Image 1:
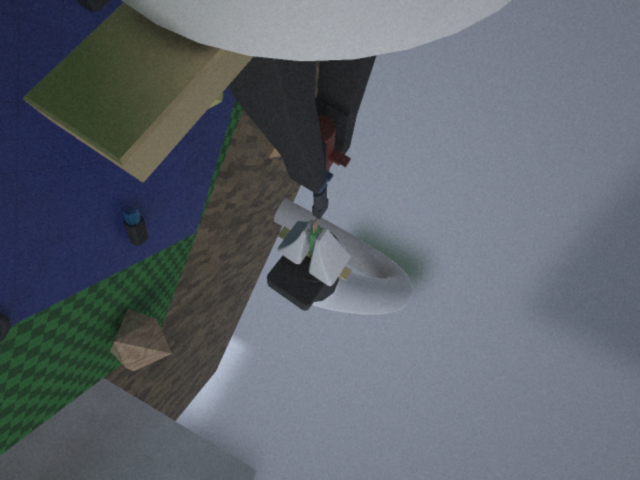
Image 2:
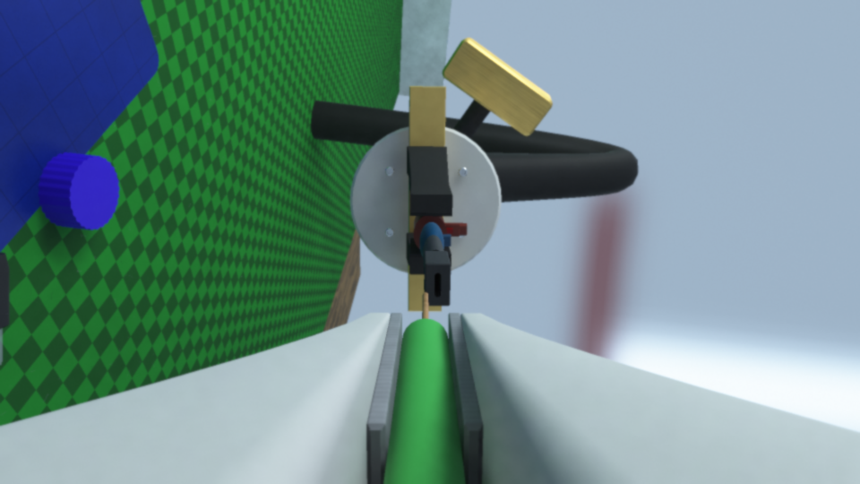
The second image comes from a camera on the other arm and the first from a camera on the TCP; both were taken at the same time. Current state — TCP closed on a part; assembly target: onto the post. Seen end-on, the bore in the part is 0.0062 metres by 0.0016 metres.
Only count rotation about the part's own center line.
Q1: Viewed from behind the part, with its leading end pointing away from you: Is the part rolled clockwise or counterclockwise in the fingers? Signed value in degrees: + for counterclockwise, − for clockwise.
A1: 0
